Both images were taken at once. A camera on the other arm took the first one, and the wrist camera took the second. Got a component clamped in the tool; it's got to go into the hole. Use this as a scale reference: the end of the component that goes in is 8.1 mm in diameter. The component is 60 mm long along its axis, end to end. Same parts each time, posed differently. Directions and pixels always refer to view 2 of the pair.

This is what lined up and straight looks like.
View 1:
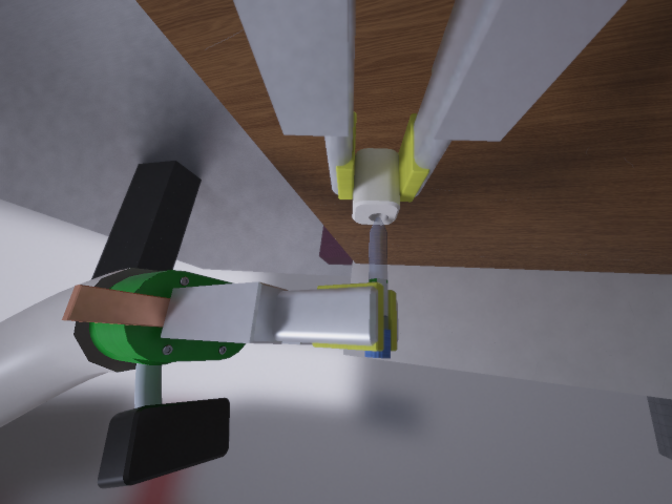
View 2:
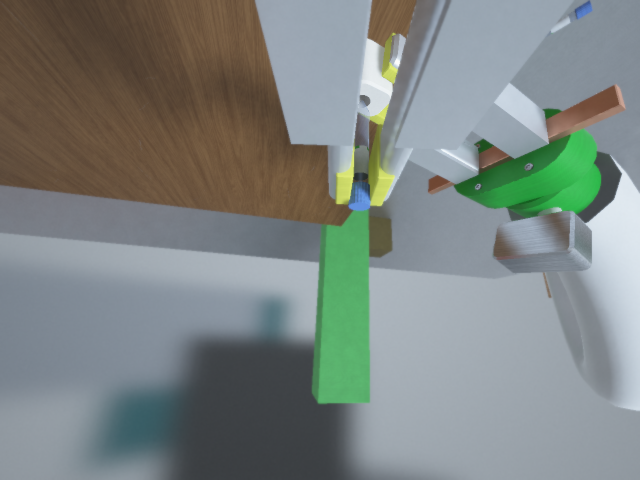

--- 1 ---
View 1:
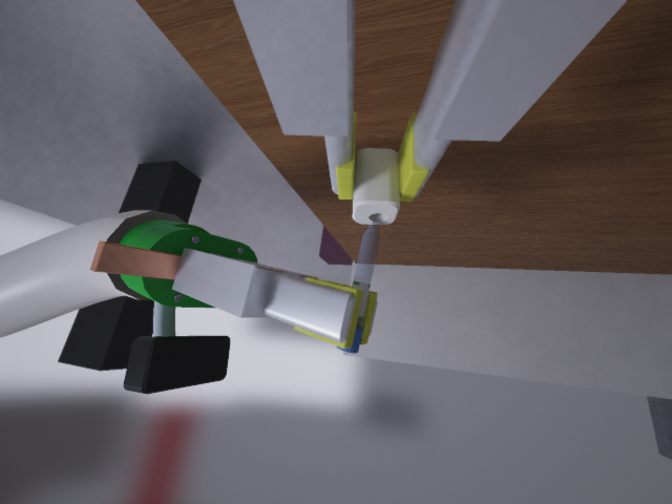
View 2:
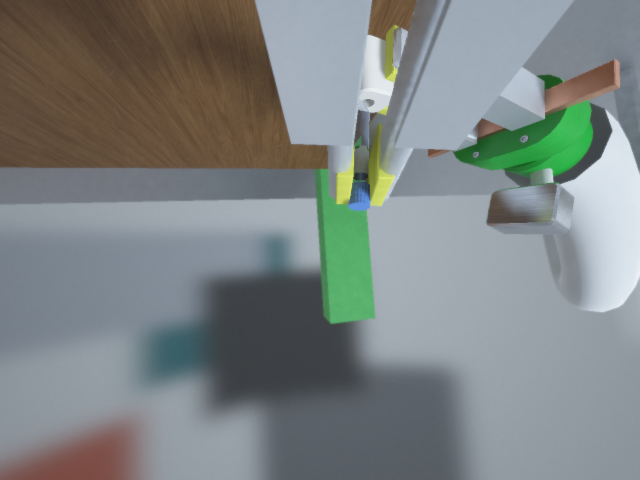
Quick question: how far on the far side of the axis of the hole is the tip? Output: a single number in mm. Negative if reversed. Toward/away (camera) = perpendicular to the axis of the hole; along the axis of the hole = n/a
-3.2
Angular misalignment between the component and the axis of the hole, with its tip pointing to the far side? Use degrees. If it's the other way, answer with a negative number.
16
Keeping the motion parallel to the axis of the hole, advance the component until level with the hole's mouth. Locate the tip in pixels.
[361, 101]

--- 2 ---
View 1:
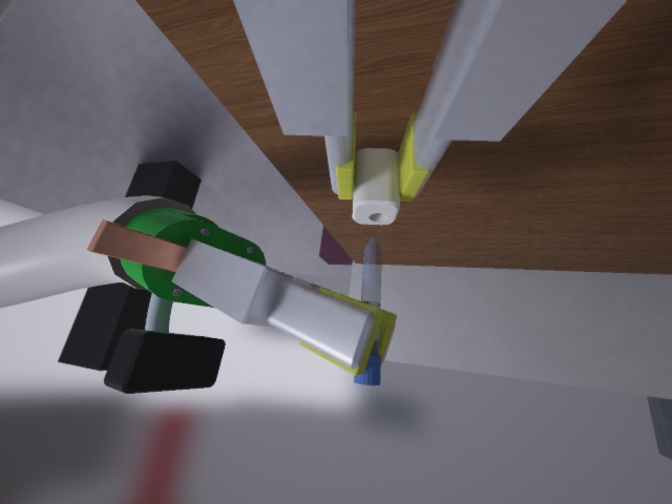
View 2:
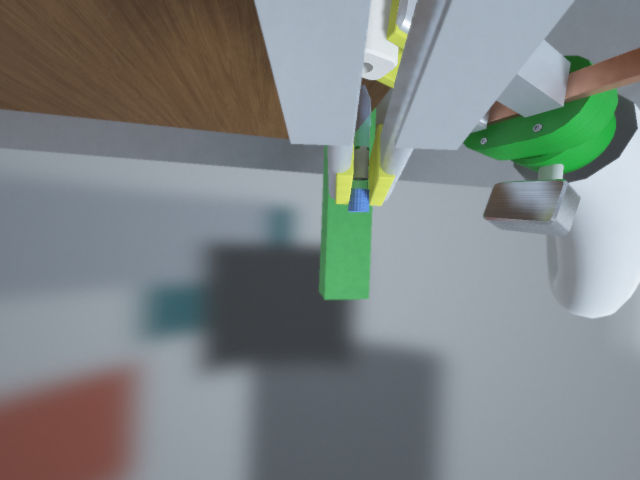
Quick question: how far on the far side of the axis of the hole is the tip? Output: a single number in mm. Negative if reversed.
-2.2
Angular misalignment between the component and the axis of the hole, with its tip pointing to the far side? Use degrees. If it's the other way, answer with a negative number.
2
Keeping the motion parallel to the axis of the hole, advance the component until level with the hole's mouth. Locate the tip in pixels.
[364, 65]

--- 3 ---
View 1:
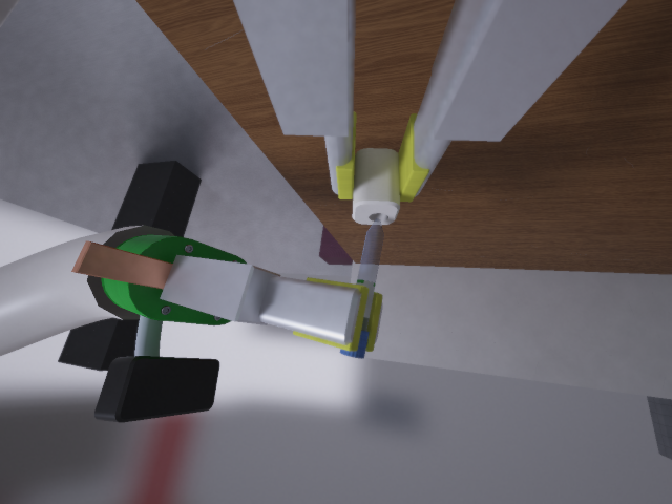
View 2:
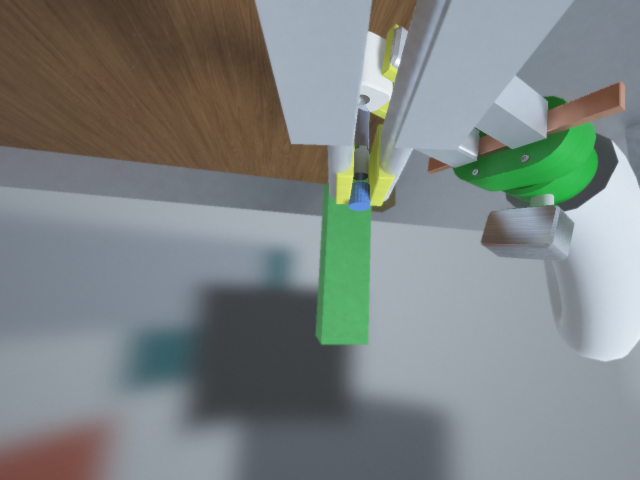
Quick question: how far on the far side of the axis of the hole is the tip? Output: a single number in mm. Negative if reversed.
0.0
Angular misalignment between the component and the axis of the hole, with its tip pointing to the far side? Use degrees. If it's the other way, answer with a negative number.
10
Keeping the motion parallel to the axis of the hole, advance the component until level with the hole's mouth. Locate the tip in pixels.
[361, 100]
